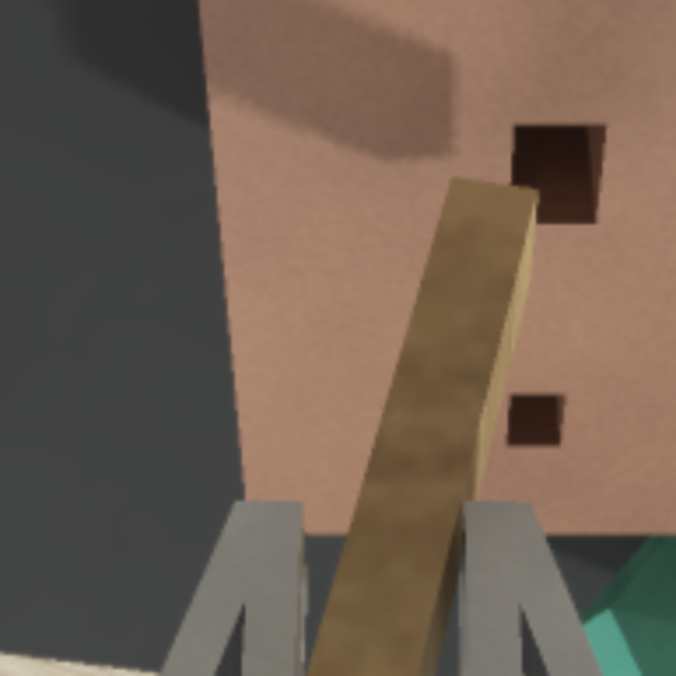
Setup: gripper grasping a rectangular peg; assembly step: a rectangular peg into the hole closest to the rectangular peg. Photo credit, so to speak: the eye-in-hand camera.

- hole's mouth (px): (556, 175)
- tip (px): (492, 227)
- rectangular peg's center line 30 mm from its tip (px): (407, 547)
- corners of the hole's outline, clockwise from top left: (513, 124), (607, 124), (596, 223), (507, 223)
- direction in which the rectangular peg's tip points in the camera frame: [0.21, -0.77, 0.61]
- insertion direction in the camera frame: [0.00, -0.77, 0.64]
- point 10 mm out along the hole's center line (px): (563, 264)

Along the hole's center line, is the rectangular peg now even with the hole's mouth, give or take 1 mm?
no
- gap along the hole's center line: 8.7 mm
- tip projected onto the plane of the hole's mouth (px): (488, 151)

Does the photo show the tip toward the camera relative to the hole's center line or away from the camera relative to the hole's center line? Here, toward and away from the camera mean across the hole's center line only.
toward

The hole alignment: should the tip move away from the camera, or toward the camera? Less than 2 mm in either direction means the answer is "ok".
away

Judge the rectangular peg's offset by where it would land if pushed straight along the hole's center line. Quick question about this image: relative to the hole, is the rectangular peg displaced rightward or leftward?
It's displaced leftward.

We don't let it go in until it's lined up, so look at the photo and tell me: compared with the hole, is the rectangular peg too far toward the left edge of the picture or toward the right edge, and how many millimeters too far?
Toward the left edge, 5.0 mm

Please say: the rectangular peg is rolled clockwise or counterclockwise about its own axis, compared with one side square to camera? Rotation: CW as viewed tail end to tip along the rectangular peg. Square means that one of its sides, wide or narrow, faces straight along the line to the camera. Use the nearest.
counterclockwise

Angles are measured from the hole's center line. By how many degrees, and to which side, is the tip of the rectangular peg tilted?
12° to the right

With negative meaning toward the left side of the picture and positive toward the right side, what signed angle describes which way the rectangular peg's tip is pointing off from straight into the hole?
+12°

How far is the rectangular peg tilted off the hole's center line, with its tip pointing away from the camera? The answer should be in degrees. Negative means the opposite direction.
0

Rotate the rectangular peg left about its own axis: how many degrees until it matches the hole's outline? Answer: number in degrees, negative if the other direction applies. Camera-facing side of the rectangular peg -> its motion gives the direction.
1
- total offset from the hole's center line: 5.8 mm
